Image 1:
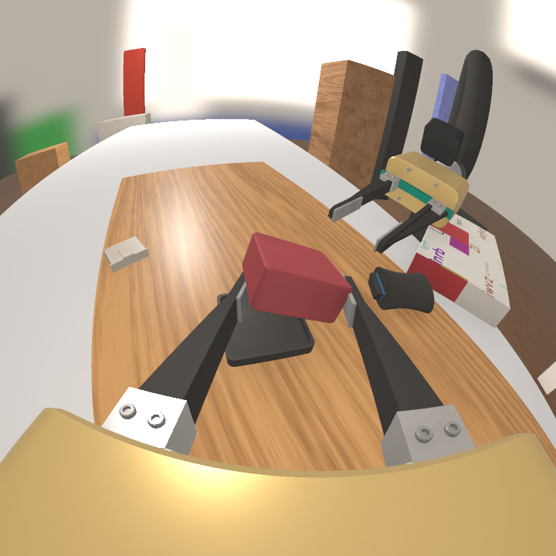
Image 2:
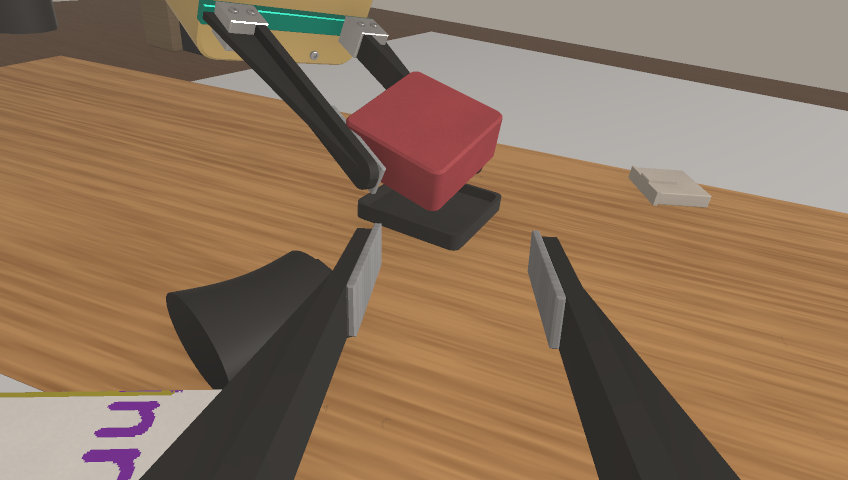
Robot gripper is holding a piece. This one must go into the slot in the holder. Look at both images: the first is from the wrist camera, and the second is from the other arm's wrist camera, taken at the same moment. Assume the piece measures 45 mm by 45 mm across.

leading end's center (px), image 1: x=285, y=292
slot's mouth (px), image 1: x=262, y=318
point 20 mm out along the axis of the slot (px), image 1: x=265, y=294
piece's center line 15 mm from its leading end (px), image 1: x=296, y=268
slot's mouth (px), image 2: x=432, y=198
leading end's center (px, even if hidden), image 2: x=421, y=157
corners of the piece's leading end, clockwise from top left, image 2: x=347, y=161, x=412, y=110, x=493, y=154, x=433, y=213
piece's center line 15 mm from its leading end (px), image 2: x=424, y=128
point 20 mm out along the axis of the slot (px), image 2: x=436, y=155
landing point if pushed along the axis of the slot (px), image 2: x=417, y=205
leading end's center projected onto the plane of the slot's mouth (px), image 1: x=280, y=318
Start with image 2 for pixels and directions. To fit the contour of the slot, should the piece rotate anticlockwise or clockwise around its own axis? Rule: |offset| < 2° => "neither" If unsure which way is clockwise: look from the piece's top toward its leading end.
anticlockwise
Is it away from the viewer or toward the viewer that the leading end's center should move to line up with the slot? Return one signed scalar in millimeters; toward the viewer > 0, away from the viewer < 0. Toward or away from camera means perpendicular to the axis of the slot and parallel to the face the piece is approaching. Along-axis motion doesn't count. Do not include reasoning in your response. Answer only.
-8
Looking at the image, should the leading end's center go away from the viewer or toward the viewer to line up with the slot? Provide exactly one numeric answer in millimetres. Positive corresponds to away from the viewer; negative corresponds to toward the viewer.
8
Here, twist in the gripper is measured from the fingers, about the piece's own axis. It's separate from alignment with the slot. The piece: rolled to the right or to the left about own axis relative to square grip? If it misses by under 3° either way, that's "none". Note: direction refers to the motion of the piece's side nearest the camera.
right
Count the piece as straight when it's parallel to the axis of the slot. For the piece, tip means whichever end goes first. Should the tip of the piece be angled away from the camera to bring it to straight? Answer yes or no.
no
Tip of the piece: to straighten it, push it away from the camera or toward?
Toward
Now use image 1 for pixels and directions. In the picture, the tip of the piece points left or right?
left
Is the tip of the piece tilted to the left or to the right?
The tip is tilted to the left.
